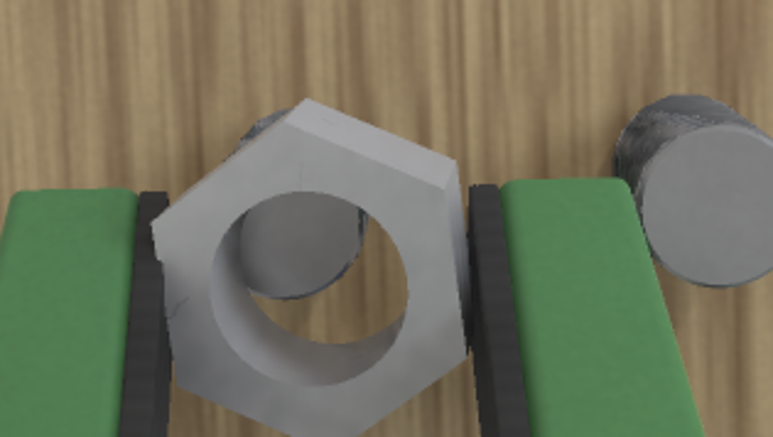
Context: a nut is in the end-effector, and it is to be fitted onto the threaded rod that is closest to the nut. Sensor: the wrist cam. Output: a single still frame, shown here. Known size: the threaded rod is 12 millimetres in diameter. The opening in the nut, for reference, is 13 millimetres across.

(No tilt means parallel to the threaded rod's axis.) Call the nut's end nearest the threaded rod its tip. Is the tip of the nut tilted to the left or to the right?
The tip is tilted to the right.

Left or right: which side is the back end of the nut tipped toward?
Left

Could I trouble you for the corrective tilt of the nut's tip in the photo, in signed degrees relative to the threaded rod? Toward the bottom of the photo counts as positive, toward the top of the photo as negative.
+2.1°

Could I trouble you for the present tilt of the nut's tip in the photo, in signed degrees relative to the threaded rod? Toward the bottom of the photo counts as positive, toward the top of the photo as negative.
-2.1°

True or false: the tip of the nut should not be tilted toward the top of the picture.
True

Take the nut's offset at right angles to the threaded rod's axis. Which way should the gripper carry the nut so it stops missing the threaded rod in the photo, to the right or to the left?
It should carry it to the left.

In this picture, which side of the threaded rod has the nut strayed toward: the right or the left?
It has strayed toward the right.

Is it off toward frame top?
No

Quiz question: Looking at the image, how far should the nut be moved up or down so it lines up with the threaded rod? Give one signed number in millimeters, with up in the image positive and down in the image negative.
+1.8 mm
